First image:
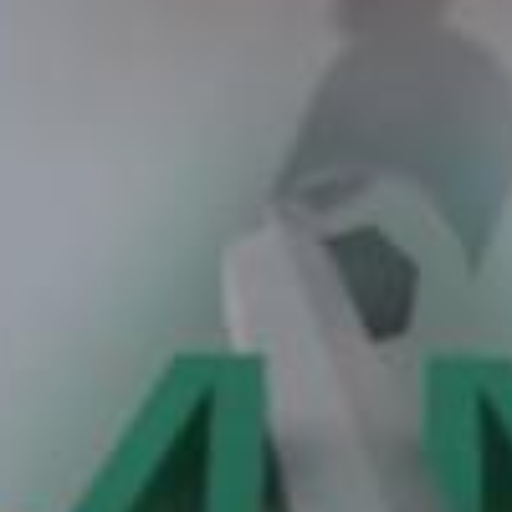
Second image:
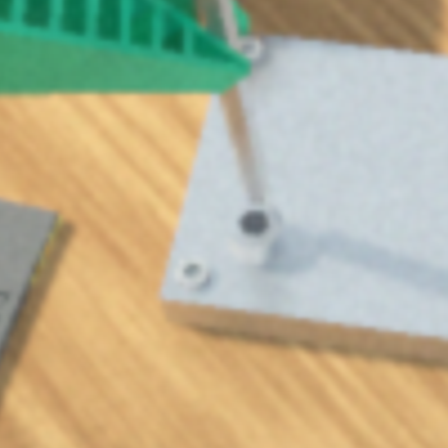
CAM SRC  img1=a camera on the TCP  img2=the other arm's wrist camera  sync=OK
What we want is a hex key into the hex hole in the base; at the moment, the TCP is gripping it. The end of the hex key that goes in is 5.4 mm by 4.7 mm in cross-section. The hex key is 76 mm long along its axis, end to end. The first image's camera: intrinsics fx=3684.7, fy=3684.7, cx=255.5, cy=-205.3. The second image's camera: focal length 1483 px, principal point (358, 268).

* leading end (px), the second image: (257, 192)
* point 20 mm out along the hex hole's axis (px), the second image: (245, 166)
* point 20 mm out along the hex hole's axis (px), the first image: (358, 341)
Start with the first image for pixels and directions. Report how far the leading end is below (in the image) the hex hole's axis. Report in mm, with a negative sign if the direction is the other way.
-1.1
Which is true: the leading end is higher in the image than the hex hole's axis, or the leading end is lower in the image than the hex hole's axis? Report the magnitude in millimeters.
1.1 mm higher
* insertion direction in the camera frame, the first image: [0.03, 0.02, 1.00]
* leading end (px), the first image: (275, 276)
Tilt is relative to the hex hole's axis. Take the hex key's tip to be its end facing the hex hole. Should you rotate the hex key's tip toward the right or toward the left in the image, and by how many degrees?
Toward the right, 4°
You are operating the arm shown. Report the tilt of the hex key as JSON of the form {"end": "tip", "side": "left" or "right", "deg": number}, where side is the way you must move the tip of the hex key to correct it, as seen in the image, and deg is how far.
{"end": "tip", "side": "right", "deg": 4}
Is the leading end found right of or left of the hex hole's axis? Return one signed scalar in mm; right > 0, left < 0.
-3.8
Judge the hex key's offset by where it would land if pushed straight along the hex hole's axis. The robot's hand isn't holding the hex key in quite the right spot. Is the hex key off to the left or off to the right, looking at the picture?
It's off to the left.
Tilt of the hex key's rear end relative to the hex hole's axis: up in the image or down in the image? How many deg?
2° down
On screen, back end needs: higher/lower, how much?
Higher, 2°
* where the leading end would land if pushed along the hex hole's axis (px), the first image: (277, 265)
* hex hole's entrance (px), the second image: (254, 223)
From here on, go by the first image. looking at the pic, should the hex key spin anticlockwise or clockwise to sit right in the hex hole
clockwise
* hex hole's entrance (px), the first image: (357, 288)
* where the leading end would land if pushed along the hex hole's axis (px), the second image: (259, 205)
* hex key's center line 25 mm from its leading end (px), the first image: (304, 363)
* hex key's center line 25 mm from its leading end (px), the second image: (241, 125)
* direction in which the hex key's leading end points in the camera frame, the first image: [-0.04, -0.01, 1.00]
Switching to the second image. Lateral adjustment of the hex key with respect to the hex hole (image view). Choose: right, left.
Left
